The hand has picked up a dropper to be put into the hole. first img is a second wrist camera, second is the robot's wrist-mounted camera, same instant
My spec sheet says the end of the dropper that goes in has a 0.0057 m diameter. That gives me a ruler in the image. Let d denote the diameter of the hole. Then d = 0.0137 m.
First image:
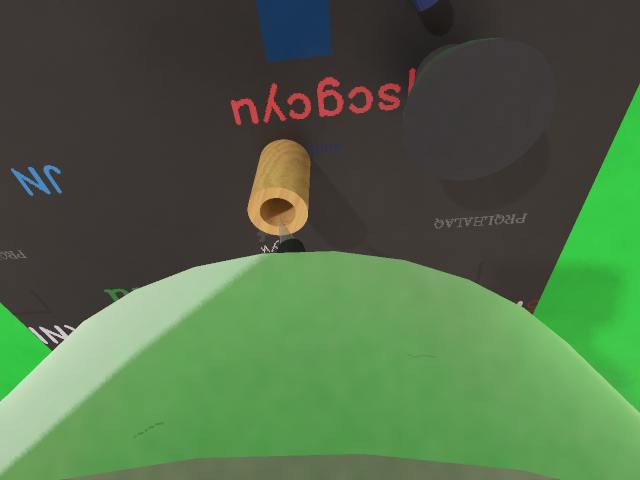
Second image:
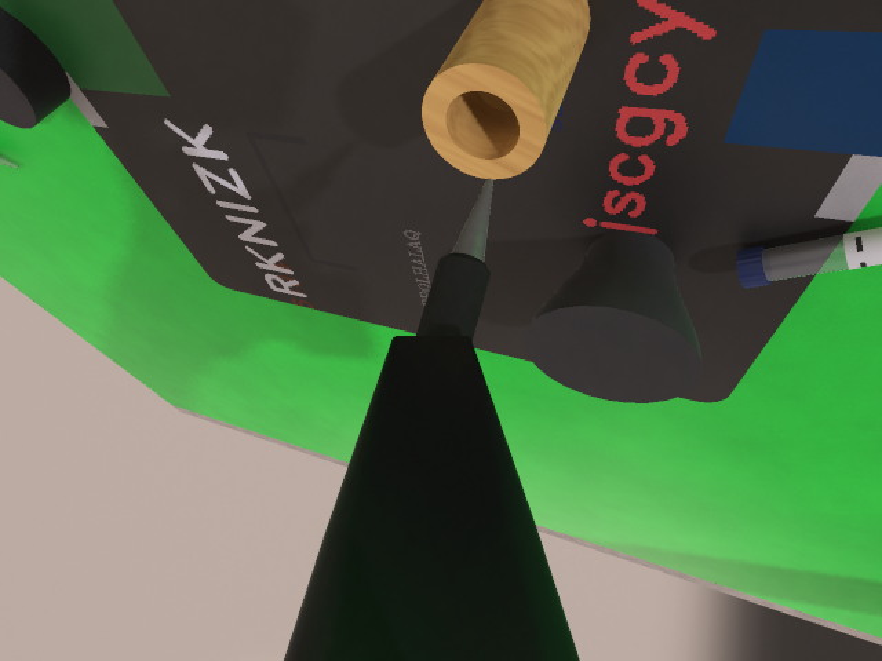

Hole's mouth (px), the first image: x=277, y=212
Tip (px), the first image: x=279, y=220
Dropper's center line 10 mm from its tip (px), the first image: x=286, y=237
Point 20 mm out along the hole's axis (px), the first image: x=272, y=249
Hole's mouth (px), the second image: x=481, y=127
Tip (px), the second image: x=490, y=179
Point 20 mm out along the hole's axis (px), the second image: x=443, y=203
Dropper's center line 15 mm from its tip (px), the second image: x=466, y=260
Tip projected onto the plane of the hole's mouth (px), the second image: x=507, y=141
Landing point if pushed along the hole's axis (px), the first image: x=282, y=202

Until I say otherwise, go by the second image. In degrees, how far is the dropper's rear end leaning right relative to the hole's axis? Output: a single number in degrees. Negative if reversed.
8

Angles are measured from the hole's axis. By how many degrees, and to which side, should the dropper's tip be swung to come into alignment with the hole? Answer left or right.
8 degrees, right

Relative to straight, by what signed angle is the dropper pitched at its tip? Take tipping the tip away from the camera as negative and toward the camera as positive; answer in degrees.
+15°
